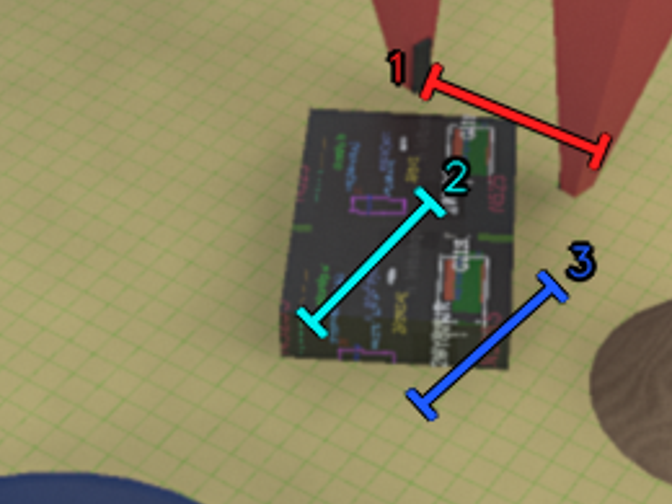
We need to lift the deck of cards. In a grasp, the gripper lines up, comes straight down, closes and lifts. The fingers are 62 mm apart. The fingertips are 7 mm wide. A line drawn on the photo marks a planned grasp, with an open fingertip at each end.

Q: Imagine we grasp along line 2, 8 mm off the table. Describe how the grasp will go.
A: A finger hits the deck of cards on the way in.
